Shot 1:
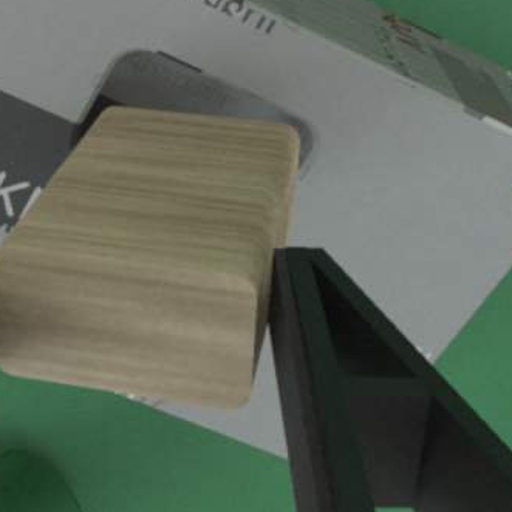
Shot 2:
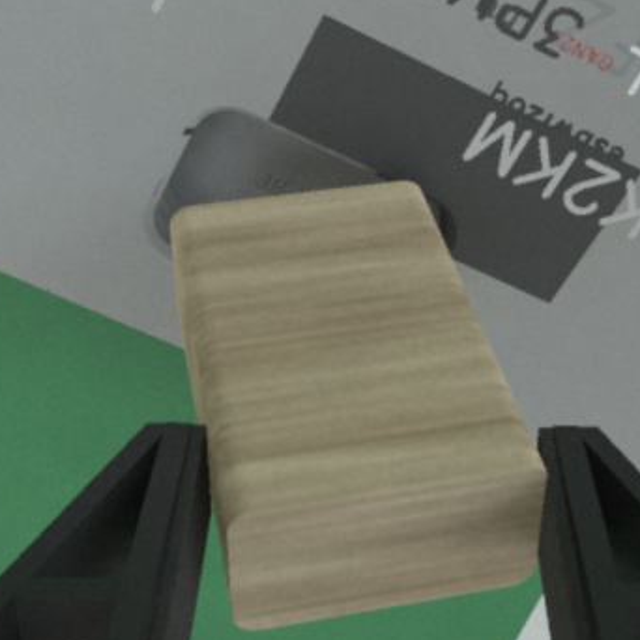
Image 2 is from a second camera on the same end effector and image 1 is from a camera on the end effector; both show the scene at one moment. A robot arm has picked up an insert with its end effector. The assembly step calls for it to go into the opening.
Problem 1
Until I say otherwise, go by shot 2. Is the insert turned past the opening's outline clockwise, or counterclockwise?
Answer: counterclockwise
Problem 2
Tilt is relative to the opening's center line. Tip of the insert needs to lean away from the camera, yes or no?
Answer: Yes
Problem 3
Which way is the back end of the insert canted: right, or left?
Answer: It's canted right.
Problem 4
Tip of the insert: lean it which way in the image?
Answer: Right
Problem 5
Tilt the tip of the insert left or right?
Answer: Right
